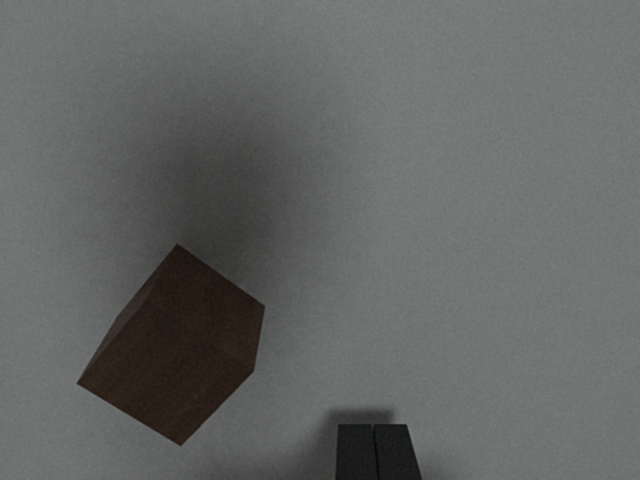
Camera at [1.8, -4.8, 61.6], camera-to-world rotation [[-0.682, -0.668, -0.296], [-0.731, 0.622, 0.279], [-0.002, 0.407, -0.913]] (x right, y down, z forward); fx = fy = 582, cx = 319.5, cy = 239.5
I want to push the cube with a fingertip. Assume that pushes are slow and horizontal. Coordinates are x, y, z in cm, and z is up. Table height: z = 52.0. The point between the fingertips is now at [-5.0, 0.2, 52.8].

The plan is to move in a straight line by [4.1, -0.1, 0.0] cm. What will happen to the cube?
It slides, and turns counterclockwise by about 45° (seen from above).
